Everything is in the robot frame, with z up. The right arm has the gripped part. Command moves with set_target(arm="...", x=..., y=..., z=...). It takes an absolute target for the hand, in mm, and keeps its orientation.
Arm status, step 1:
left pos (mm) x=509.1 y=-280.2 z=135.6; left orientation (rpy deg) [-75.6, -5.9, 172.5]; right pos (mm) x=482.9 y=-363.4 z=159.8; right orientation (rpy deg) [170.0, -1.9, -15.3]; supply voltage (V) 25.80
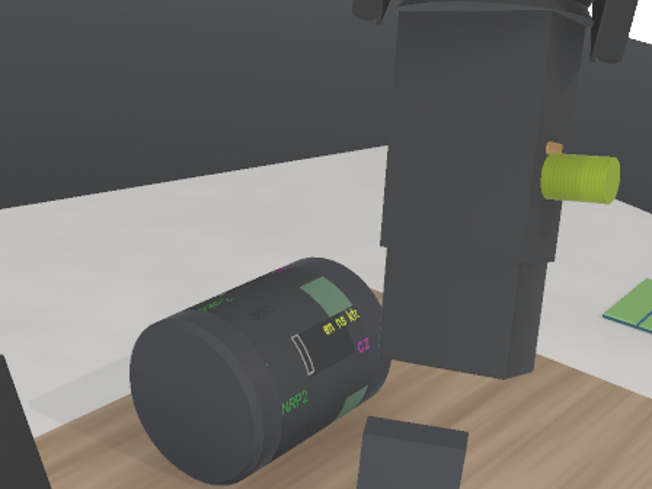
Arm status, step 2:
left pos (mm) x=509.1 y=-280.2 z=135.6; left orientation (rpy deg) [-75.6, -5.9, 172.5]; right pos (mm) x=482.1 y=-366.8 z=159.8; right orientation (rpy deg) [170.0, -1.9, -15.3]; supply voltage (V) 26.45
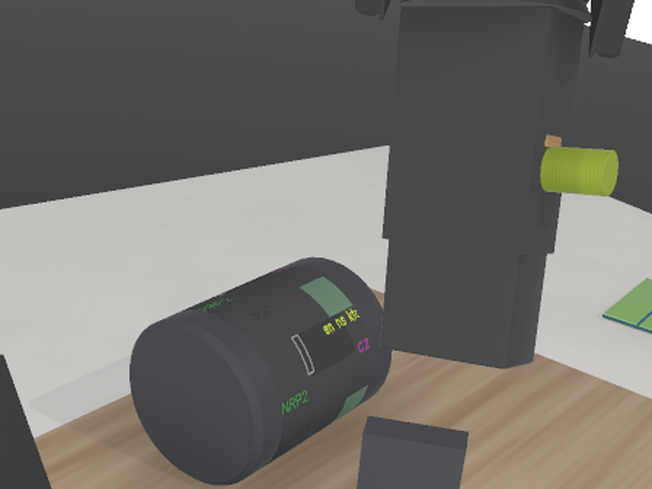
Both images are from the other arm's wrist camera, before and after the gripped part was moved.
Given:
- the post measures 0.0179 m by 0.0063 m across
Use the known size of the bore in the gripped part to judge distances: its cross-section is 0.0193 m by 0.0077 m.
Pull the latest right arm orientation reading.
[170.0, -1.9, -15.3]
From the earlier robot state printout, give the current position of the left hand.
x=509.1 y=-280.2 z=135.6
